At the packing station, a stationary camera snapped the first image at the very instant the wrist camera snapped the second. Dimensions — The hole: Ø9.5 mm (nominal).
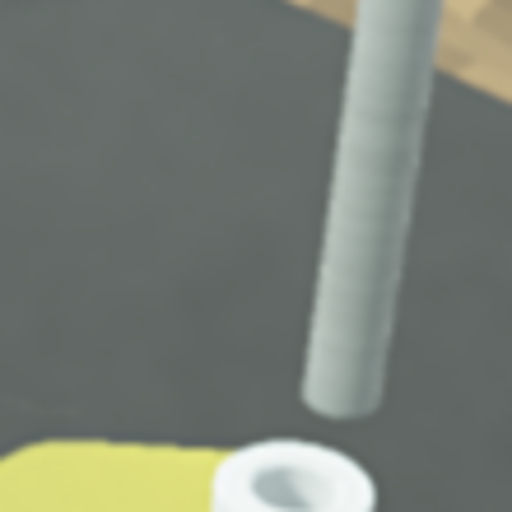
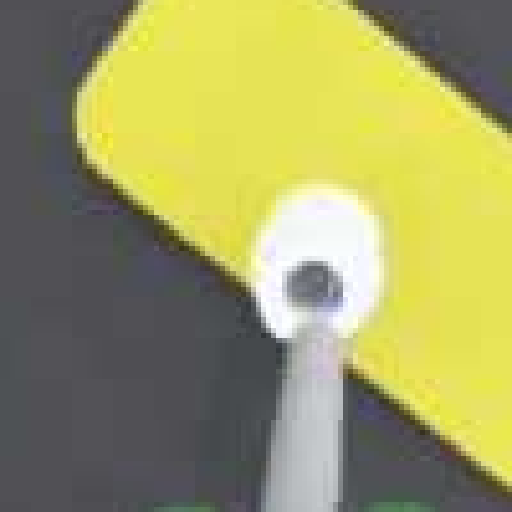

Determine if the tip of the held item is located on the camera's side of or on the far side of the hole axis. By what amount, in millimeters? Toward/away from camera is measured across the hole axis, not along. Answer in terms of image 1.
4.7 mm to the far side
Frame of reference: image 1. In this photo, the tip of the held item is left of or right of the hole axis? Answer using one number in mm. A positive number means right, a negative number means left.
3.6
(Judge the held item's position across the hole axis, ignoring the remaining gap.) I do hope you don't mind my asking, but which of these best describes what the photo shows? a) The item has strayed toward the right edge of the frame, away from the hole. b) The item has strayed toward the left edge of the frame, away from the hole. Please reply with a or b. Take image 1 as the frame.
a
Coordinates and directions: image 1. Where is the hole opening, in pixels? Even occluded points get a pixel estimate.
[294, 486]
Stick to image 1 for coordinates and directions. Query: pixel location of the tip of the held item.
[341, 397]
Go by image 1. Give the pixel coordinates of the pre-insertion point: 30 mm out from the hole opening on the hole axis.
[329, 242]
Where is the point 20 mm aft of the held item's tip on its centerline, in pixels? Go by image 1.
[366, 231]
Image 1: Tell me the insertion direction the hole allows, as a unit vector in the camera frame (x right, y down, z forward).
[-0.05, 0.77, 0.64]
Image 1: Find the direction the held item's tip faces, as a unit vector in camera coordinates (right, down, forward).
[-0.05, 0.78, 0.63]
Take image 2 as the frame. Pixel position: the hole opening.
[312, 293]
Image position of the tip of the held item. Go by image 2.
[316, 345]
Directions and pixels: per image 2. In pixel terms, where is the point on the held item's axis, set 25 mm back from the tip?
[311, 392]
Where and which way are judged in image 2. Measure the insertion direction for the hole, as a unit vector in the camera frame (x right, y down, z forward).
[0.01, -0.31, 0.95]
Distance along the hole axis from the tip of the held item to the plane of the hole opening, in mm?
9.0 mm
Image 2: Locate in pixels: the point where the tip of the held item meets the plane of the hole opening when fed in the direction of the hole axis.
[318, 331]
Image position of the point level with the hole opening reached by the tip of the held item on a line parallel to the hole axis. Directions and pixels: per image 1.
[331, 466]
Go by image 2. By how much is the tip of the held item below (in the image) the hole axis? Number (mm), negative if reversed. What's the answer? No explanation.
5.9
